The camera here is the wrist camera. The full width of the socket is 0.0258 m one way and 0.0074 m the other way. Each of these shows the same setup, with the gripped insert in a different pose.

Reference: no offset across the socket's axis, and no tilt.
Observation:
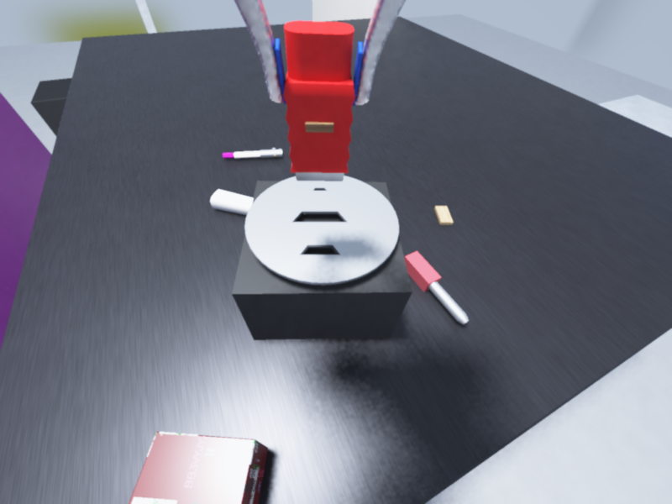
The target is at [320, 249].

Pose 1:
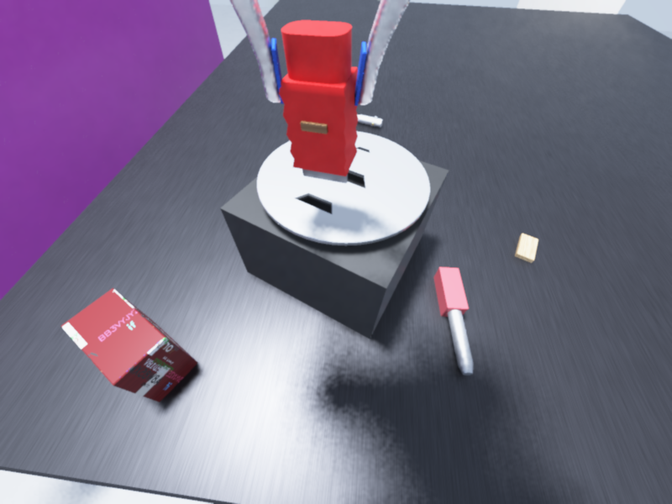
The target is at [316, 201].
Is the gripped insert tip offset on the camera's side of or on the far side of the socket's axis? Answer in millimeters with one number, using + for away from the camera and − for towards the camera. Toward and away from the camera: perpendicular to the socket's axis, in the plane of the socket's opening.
-9
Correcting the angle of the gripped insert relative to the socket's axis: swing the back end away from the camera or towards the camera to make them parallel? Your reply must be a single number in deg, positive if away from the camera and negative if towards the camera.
-1

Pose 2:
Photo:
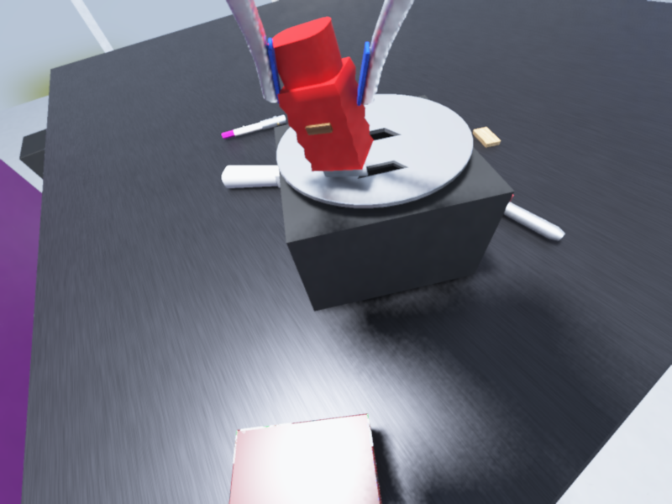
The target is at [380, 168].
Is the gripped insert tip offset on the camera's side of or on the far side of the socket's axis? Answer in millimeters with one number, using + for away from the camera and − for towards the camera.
-5
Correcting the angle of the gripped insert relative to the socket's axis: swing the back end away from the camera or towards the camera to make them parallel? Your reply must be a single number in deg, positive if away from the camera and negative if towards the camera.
2

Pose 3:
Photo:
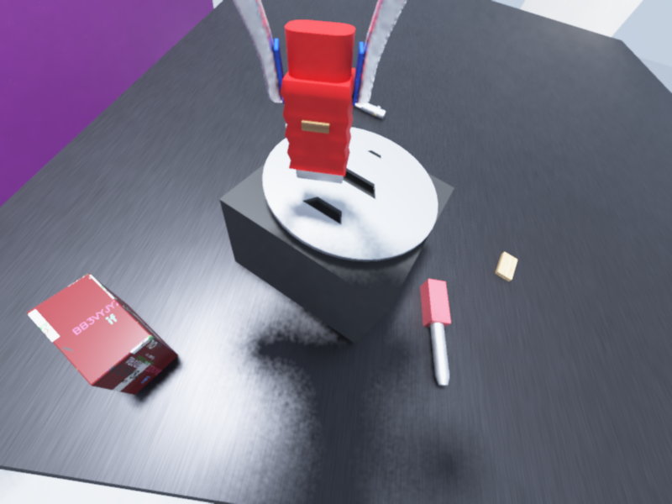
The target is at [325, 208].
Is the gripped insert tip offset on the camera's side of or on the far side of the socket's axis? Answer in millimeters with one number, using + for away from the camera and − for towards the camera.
0
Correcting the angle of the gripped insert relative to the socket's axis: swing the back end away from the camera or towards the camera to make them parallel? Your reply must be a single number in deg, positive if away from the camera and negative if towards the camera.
-7

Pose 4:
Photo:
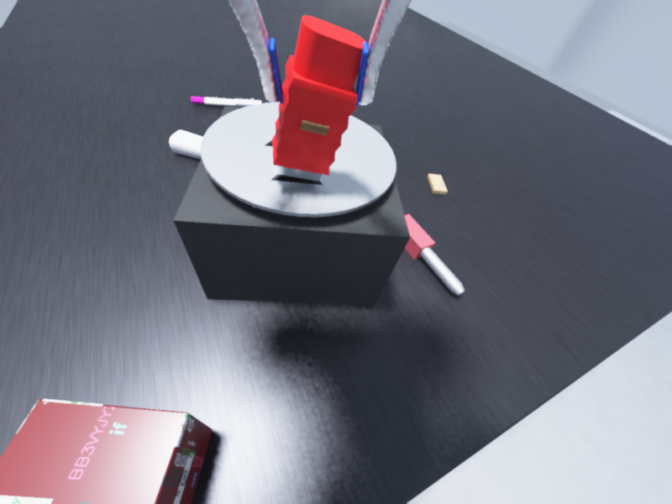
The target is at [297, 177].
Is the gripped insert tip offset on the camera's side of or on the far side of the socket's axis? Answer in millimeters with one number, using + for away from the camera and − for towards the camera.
-2
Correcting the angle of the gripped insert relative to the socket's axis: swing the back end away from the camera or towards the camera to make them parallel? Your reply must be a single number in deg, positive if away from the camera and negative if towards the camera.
1
